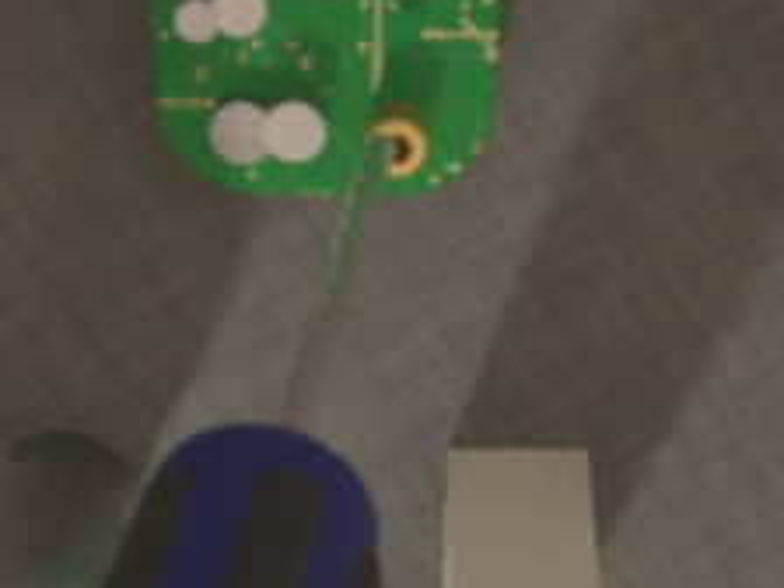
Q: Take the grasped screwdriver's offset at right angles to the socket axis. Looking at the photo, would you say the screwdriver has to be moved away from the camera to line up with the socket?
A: Yes

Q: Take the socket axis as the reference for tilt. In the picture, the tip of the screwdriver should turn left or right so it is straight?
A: left

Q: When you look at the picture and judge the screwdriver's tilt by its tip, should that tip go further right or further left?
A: The tip should go further left.

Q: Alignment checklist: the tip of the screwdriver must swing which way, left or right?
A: left

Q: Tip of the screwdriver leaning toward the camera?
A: No

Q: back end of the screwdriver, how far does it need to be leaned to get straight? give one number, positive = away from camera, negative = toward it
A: +4°

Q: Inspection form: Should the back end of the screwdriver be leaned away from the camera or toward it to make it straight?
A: The back end should be leaned 4° away from the camera.

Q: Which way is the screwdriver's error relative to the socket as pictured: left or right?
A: Left

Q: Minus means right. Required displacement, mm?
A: -1.7 mm
